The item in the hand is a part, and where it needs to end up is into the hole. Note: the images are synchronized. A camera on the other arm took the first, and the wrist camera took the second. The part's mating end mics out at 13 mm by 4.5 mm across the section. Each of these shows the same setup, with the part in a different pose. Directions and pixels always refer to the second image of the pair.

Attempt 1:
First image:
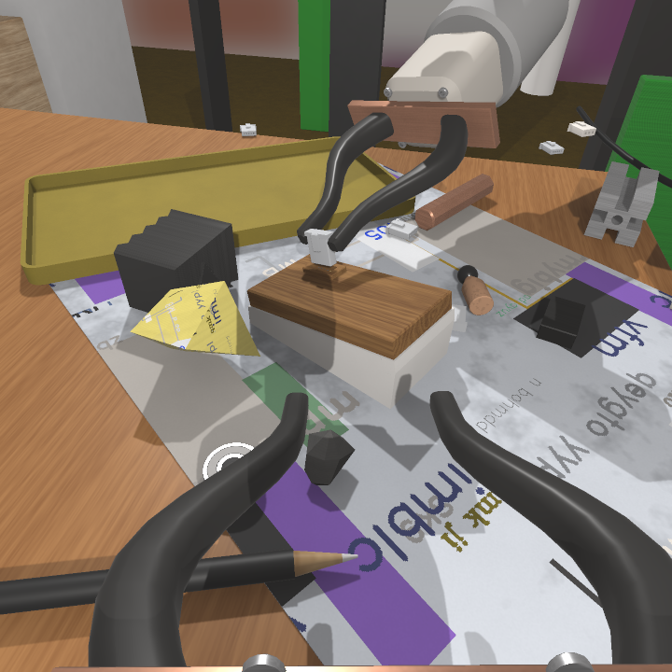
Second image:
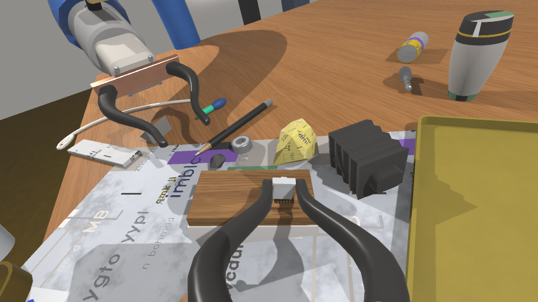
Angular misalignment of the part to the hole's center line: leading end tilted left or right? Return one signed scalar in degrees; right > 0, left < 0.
-4

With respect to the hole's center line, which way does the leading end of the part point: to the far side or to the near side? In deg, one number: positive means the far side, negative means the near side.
2

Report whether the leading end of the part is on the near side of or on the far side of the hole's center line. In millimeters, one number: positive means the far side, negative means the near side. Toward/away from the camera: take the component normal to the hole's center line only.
0.9

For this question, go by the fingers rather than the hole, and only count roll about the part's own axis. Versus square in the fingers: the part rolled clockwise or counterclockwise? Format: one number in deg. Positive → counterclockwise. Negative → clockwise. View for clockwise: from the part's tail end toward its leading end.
0

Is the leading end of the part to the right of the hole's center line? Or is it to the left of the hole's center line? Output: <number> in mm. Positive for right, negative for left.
-1.4

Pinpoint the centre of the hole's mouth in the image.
(284, 200)

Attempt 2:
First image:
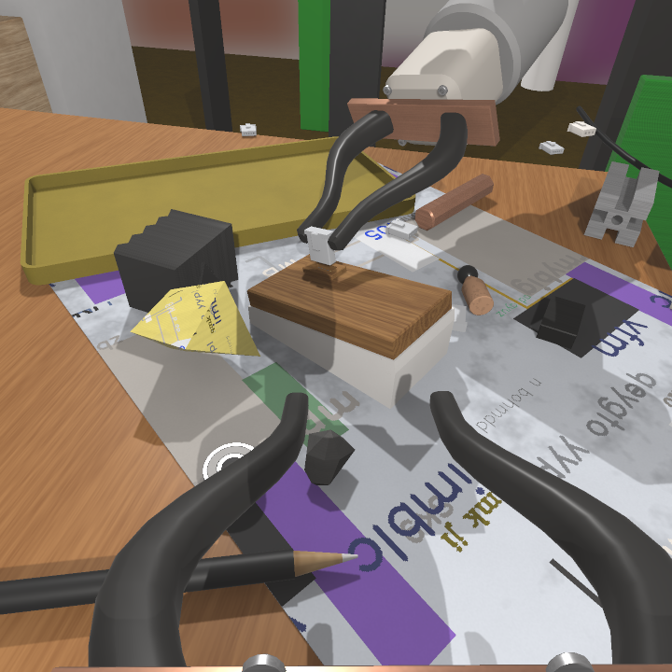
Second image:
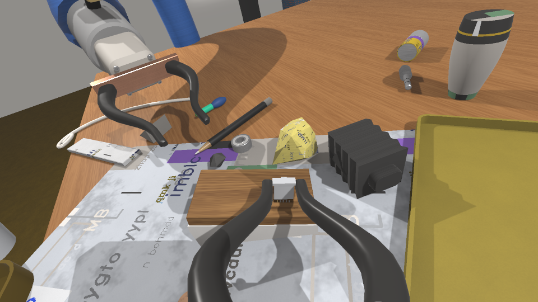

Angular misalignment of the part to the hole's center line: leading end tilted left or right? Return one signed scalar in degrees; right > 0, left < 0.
0

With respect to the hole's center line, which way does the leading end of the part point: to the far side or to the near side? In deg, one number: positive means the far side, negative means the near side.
0

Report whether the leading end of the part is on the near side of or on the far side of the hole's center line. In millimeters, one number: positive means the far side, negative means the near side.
0.0

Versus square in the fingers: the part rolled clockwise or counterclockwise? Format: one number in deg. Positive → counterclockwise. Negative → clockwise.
0

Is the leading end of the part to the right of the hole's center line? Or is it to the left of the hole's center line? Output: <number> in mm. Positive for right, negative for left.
0.0

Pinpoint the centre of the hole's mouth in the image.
(283, 199)
